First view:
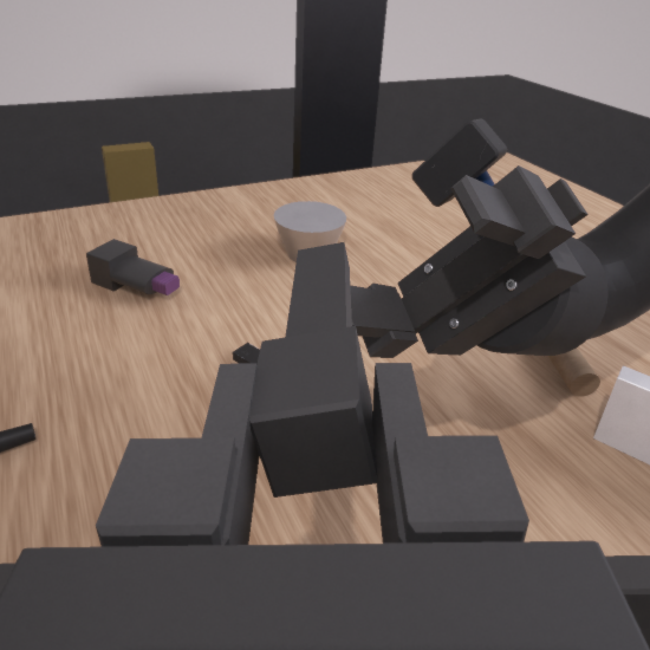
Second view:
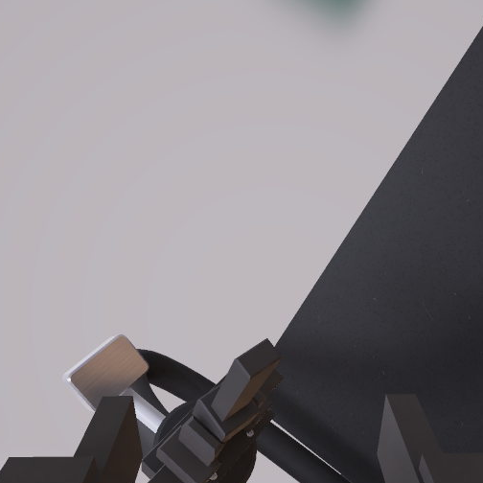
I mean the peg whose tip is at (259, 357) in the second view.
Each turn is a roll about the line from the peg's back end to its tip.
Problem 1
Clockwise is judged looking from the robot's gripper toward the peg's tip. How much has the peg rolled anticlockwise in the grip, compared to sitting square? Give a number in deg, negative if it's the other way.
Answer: 12
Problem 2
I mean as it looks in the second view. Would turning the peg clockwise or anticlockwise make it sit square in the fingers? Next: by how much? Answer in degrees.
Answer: anticlockwise, 12°
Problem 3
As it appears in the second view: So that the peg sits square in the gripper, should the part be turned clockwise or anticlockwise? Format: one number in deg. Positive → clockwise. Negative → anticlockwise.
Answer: -12
